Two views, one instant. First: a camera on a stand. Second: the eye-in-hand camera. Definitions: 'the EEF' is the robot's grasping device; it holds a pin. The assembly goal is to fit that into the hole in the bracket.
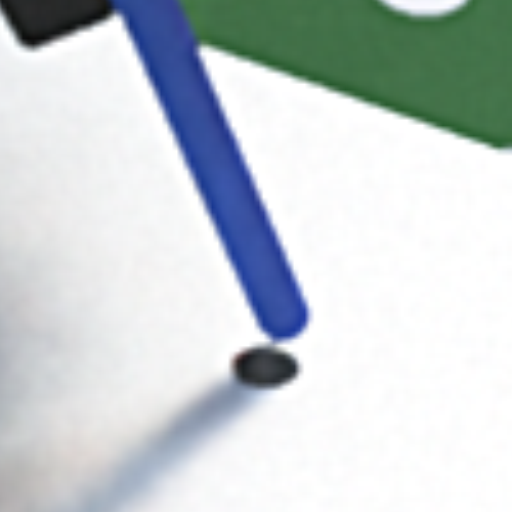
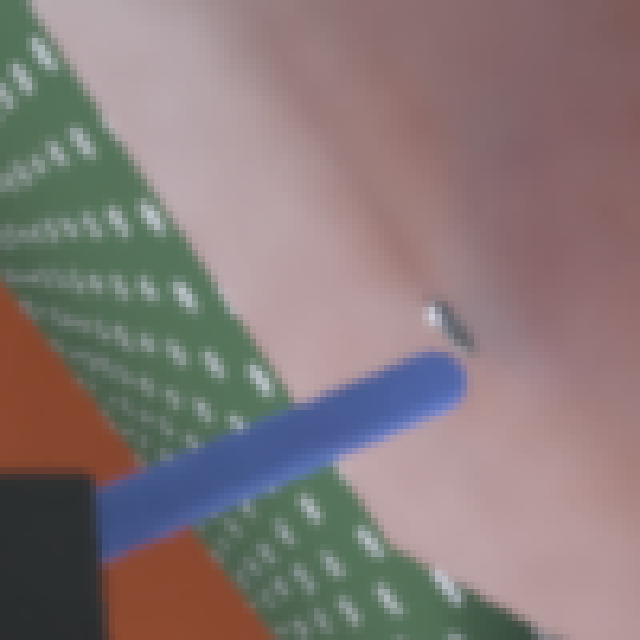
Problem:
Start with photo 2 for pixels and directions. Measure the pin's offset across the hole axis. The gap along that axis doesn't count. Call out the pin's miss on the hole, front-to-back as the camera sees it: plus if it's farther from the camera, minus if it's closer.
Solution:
+1.2 mm

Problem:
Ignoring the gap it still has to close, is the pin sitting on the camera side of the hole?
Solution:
No

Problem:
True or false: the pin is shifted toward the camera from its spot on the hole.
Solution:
False

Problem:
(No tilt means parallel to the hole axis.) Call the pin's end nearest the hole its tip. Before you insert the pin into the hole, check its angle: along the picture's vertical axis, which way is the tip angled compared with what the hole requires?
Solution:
Down

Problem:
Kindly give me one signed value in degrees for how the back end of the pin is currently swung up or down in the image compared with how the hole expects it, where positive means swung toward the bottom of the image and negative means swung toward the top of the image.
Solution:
-10°

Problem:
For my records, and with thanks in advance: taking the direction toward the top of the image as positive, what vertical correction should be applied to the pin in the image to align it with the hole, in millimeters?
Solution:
+2.8 mm

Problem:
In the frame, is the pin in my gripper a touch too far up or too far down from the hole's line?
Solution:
down

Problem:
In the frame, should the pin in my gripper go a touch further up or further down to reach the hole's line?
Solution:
up

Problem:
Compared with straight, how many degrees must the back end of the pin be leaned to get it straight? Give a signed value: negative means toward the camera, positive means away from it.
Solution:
+19°
